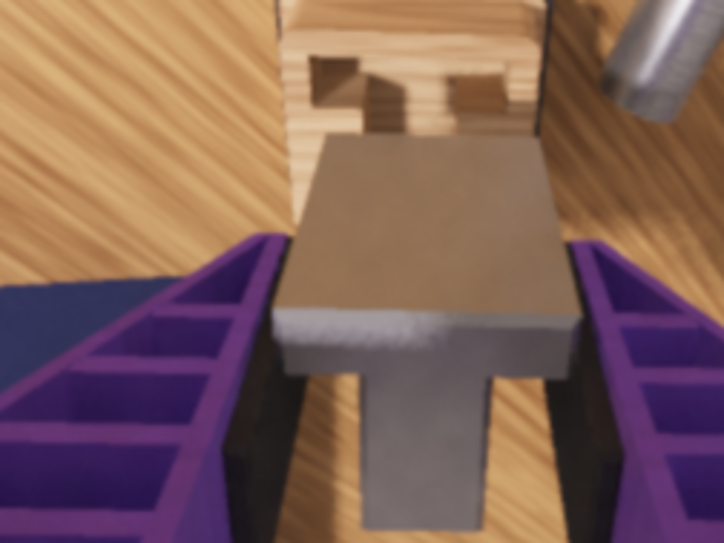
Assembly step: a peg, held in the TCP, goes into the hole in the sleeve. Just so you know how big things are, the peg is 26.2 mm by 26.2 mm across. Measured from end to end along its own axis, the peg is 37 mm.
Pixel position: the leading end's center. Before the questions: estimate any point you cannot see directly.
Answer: (430, 222)
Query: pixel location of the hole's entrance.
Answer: (409, 142)
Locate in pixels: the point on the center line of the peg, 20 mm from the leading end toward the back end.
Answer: (427, 318)
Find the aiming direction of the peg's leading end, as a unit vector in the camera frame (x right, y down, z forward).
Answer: [-0.01, -0.41, 0.91]
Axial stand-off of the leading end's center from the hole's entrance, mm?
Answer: 15 mm
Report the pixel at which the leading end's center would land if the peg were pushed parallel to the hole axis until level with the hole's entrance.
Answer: (432, 154)
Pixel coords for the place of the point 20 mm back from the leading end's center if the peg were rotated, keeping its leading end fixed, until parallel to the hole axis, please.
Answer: (425, 339)
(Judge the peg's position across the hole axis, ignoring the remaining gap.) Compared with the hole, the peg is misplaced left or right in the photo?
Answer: Right
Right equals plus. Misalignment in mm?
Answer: 4 mm
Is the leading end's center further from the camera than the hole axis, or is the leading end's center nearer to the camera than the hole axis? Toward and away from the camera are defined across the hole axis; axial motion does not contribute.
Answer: Further
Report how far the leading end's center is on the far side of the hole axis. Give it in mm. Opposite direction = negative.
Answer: 2
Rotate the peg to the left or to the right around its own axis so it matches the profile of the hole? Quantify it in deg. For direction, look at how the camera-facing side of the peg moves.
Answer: 0°
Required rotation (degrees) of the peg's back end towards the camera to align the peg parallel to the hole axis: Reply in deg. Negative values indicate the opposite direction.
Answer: -9
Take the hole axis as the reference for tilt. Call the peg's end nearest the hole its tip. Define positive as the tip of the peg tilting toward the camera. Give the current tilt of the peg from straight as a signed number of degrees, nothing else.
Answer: -9
